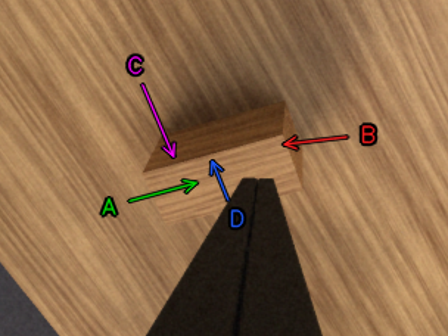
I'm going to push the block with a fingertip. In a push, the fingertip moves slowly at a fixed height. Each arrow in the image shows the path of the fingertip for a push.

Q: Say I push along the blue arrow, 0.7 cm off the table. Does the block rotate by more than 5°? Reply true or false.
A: true
